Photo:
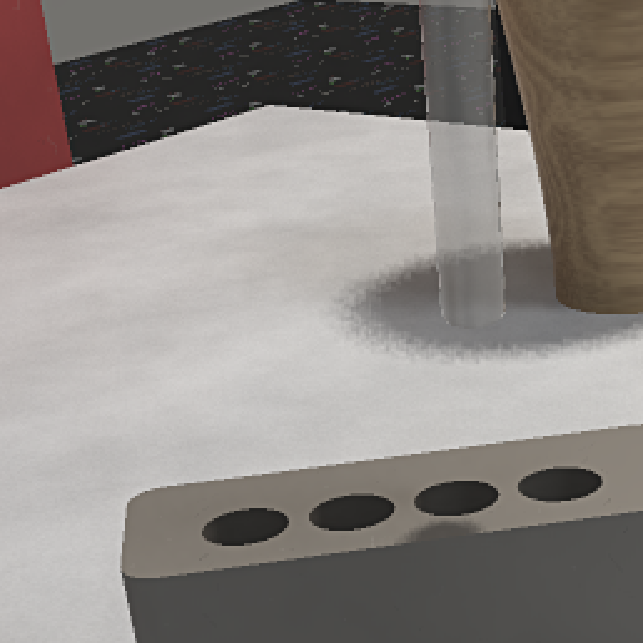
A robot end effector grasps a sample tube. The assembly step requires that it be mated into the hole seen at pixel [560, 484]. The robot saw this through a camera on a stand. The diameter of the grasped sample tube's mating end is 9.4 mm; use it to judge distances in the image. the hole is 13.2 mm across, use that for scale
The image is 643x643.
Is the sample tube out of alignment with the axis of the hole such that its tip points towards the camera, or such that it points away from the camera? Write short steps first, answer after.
If it were straight, the sample tube would be seen about 72° from end-on
It's seen about 67° from end-on
Its upper end leans 72 - 67 = 5° towards the camera, so its tip points away from the camera
So: Away
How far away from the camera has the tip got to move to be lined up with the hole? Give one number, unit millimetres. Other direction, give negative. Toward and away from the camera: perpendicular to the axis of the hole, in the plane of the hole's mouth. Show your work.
Tip at (473, 316), hole at (560, 484)
Gap along the axis ≈ 29.6 mm
Pushed straight in, it lands at (491, 502)
Its miss has a component of 12.3 px towards the camera
Scale that way ≈ 2.64 px/mm
Offset = 12.3 / 2.64 = 4.7 mm
So: 4.7
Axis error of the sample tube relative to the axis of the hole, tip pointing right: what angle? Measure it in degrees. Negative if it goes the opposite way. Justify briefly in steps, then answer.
Tip at (473, 316)
30 mm back along its center line: (461, 111)
If it were straight, that would be at (453, 107)
The difference has a component of 8.0 px right
At about 7.31 px/mm, that's 8.0 / 7.31 = 1.1 mm
Its upper end leans asin(1.1 / 30) = 2° that way, so its tip points left
So: -2
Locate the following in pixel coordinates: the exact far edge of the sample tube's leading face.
(473, 305)
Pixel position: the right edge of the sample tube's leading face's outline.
(502, 315)
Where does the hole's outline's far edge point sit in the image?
(557, 467)
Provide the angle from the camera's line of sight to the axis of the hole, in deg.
66°
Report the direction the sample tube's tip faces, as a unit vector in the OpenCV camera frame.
[0.03, 0.85, 0.53]
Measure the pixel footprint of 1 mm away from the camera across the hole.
2.6
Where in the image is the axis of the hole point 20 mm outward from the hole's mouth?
(550, 361)
